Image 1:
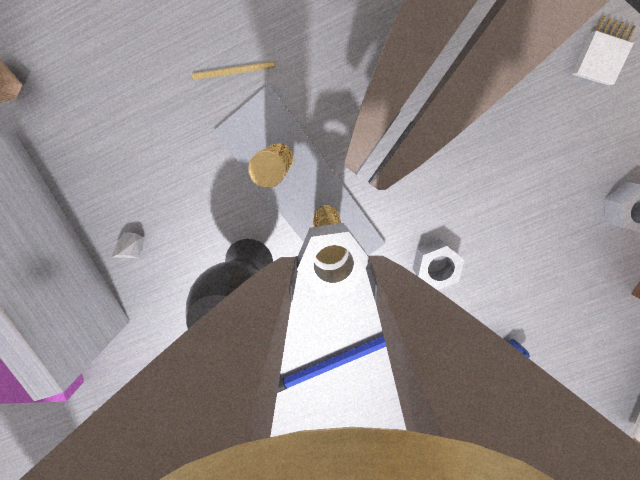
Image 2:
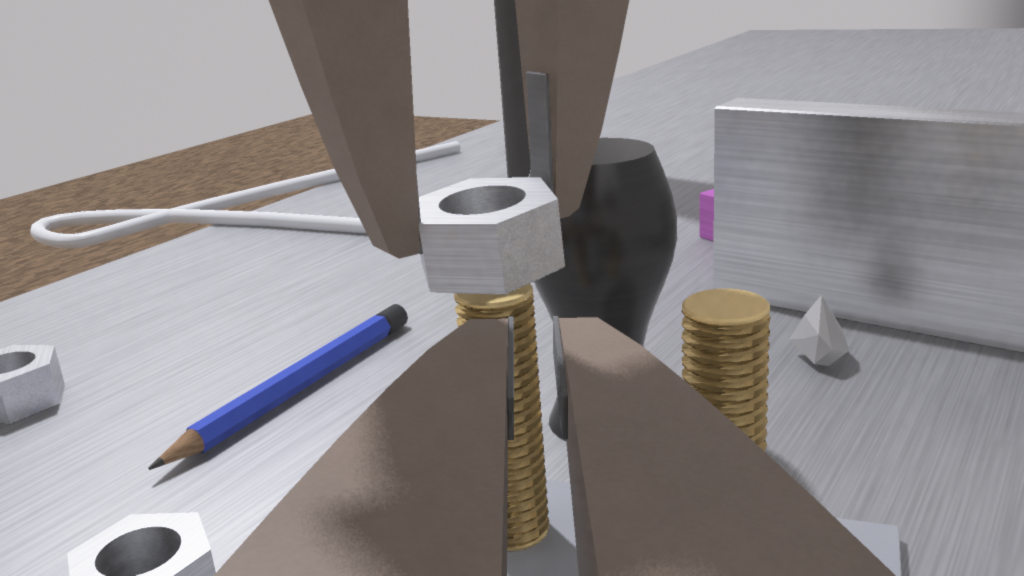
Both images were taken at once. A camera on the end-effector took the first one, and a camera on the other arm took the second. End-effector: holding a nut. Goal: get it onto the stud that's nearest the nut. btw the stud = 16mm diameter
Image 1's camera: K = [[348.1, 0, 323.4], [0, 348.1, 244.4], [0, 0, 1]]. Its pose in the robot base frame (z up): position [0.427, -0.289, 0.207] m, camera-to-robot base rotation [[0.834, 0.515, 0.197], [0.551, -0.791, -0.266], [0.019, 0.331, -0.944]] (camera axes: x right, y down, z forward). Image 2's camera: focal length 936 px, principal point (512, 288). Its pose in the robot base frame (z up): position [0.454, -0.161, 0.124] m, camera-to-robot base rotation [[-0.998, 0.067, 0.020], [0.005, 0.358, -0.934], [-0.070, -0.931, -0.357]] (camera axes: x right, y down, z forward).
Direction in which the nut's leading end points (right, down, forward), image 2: [0.12, 0.91, 0.40]
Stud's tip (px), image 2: (493, 288)
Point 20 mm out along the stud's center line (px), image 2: (485, 189)
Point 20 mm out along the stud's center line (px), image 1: (331, 266)
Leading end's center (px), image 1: (330, 252)
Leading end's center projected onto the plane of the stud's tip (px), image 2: (493, 288)
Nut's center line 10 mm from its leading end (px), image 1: (332, 261)
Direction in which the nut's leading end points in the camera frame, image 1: [-0.09, -0.32, 0.94]
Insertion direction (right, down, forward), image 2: [0.07, 0.93, 0.36]
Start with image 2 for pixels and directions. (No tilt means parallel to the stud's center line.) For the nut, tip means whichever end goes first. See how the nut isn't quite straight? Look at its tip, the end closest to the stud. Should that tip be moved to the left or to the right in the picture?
Left
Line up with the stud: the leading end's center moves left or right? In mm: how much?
0.0 mm
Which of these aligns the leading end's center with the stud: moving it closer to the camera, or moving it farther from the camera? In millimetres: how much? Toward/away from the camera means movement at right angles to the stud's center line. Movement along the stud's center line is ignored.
0.0 mm
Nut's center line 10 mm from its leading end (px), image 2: (484, 217)
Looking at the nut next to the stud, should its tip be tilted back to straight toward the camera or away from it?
Its tip should be tilted back toward the camera.
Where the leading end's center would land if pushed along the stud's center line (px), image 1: (329, 249)
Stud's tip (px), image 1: (329, 249)
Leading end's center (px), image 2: (491, 266)
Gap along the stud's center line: 4.7 mm
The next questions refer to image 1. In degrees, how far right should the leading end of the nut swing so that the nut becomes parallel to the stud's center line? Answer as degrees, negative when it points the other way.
4.0
